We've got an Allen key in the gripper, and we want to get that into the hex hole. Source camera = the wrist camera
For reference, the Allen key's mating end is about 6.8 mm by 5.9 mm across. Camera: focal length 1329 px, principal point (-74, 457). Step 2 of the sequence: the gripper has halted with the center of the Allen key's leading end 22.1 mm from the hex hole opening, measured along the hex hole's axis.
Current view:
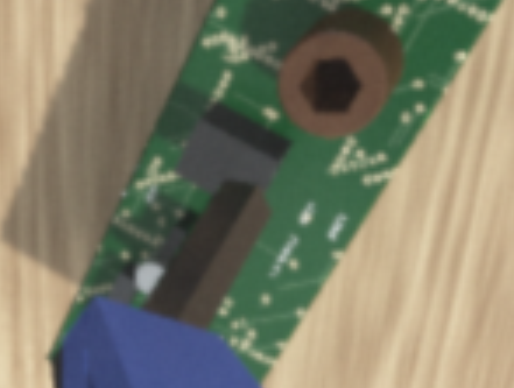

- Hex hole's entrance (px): (330, 86)
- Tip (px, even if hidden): (240, 206)
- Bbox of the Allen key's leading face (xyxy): [213, 181, 267, 229]
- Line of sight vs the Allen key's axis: 30 degrees
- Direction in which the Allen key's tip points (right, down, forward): [0.43, -0.58, 0.69]
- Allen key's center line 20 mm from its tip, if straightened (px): (174, 288)
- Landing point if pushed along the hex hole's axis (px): (298, 132)

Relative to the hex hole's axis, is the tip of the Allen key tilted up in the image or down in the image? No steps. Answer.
Up

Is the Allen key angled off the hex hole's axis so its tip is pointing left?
Yes

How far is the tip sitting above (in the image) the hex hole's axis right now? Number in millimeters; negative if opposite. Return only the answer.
-5.9

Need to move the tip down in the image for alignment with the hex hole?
No

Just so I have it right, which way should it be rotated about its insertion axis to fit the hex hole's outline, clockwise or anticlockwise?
Anticlockwise

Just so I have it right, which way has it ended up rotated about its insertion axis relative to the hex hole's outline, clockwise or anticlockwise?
Clockwise
